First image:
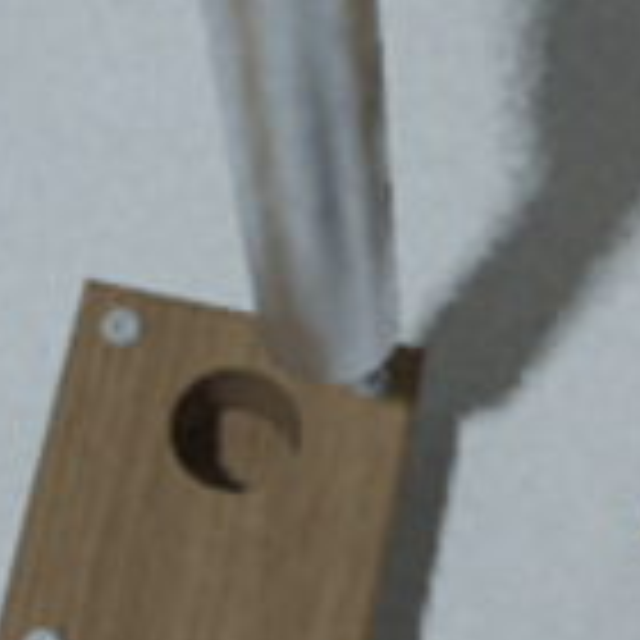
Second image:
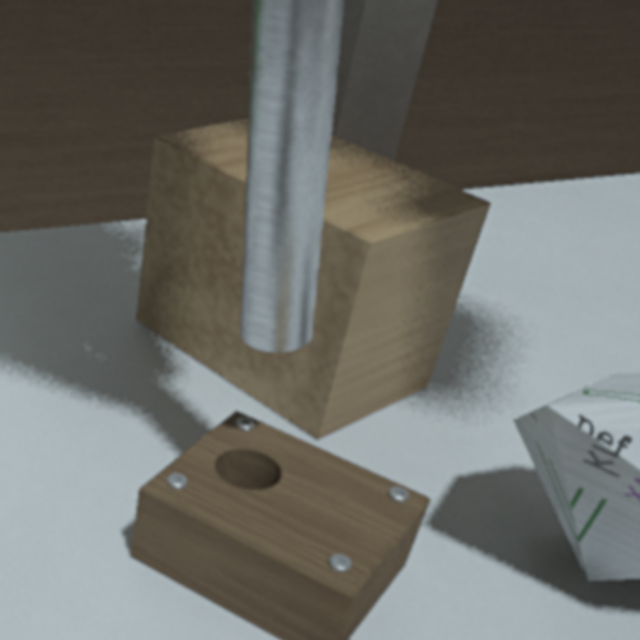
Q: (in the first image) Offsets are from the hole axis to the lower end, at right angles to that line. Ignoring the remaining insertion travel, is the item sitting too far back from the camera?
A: Yes.
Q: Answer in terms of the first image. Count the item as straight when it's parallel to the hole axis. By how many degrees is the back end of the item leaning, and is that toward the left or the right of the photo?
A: 6°, toward the left.
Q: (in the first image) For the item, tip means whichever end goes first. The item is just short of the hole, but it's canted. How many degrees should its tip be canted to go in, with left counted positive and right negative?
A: +6°
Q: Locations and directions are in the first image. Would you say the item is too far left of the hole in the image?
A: No
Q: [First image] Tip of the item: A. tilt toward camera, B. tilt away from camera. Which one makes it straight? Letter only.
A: B
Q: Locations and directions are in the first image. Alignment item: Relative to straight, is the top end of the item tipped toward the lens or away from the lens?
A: The top end is tipped 6° away from the lens.
